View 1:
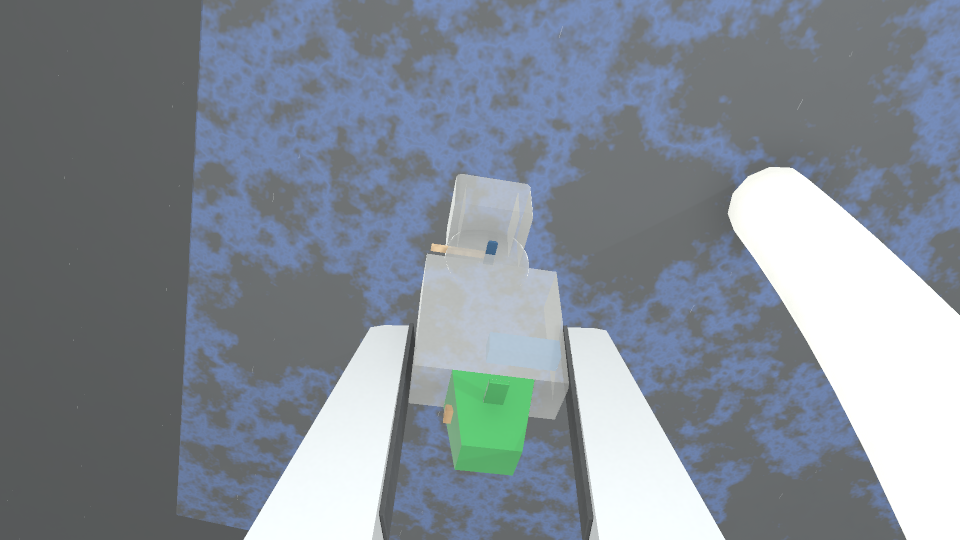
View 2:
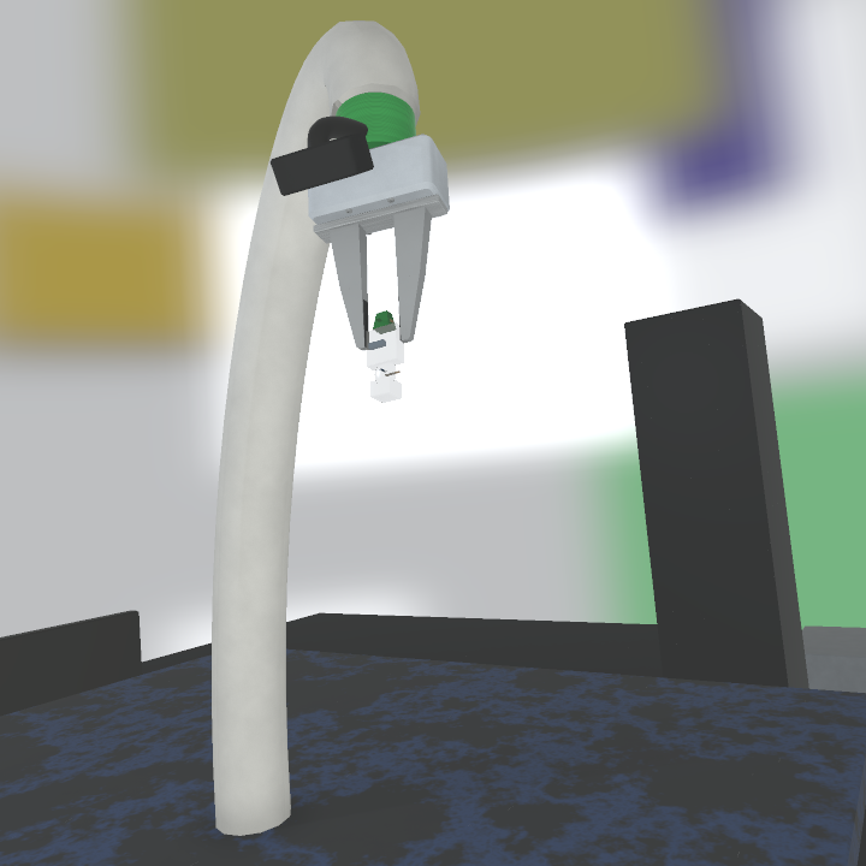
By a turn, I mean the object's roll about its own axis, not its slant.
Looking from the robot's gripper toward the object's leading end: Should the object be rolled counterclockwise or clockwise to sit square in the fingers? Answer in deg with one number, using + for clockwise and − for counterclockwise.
-10
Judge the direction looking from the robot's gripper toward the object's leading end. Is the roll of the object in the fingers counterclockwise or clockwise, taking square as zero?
Clockwise
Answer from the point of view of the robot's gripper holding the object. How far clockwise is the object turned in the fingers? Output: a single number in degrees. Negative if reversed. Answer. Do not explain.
+10
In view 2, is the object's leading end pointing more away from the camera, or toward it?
Toward
